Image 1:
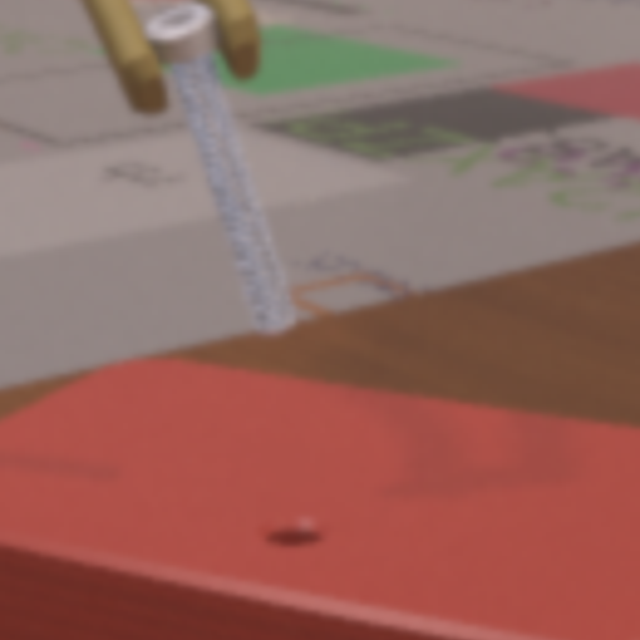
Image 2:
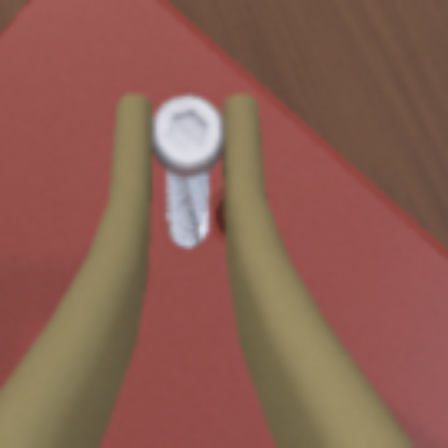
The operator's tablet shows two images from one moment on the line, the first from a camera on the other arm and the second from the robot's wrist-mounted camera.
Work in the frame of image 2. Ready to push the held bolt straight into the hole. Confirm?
No. Swing the held bolt's tail end 14° toward the bottom of the picture and 13° away from the viewer, pivoting on its leading end. Shift the held bolt 4.3 mm toward the top of the picture and 2.4 mm away from the viewer. Then push it straight in.
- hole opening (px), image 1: [293, 531]
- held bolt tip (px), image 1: [277, 324]
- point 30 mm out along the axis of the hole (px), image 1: [288, 279]
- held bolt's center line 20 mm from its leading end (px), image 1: [226, 168]
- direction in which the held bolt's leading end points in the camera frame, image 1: [0.26, 0.89, 0.38]
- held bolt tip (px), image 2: [187, 227]
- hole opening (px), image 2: [235, 214]
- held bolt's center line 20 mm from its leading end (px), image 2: [187, 181]
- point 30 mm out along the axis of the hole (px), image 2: [170, 178]
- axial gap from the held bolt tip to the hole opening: 23.4 mm
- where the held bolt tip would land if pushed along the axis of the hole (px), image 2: [237, 251]
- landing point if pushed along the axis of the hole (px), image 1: [281, 516]
